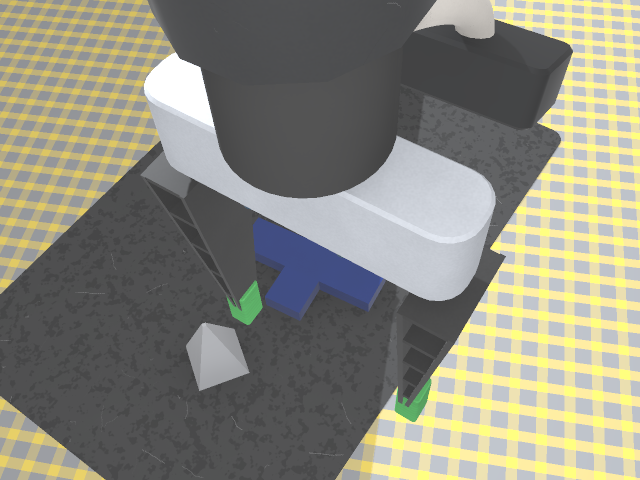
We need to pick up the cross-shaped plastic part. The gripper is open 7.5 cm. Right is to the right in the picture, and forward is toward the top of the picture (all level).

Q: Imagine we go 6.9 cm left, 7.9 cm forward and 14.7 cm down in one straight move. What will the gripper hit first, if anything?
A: Nothing
